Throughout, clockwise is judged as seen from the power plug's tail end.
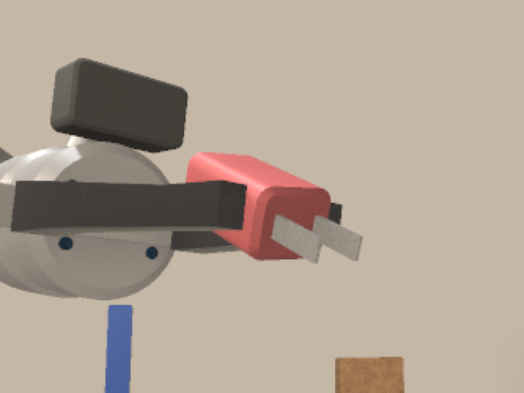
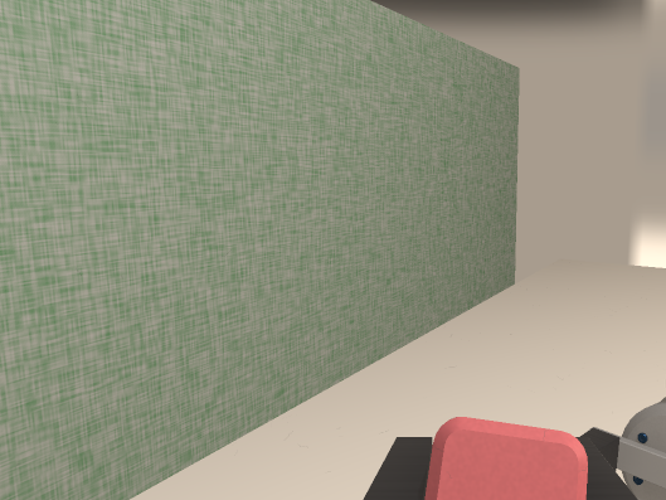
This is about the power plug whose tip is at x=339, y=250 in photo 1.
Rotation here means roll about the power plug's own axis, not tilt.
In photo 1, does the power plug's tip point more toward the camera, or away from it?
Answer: Toward

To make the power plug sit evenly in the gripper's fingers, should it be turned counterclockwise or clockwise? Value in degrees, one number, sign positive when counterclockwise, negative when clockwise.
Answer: 8
